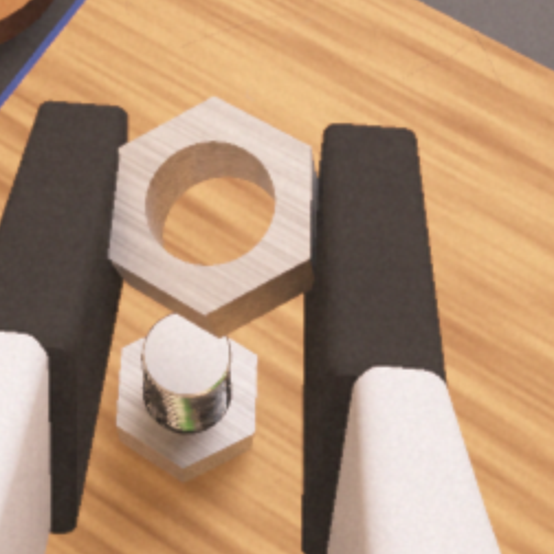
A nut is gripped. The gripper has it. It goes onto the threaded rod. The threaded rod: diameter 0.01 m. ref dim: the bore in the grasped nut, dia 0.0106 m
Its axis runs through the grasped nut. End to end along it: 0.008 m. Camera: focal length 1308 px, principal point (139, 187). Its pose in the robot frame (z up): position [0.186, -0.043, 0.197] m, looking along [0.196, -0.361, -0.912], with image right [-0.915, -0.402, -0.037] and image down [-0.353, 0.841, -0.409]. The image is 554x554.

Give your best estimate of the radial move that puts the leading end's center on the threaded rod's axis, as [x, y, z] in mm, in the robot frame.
[2.6, 2.4, 0.0]
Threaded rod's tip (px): (186, 352)
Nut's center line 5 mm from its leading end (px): (215, 216)

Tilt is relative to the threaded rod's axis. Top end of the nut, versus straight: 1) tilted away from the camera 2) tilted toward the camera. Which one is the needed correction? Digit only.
1
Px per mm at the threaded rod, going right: 9.4
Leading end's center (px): (223, 234)
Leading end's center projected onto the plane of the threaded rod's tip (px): (217, 342)

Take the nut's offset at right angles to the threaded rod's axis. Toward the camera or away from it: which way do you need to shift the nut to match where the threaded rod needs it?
Toward

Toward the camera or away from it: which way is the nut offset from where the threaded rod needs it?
Away
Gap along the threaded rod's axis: 30.6 mm

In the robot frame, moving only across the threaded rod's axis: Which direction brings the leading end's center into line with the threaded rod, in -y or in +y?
+y

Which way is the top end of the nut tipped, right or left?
It's tipped left.

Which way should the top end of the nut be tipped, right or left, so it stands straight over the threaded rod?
It should be tipped right.

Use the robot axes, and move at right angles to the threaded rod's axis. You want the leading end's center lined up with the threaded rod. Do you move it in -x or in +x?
+x

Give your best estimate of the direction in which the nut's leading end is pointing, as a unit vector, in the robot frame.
[-0.11, -0.13, -0.99]
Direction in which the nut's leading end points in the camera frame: [0.19, 0.34, 0.92]
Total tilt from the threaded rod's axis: 9.7°
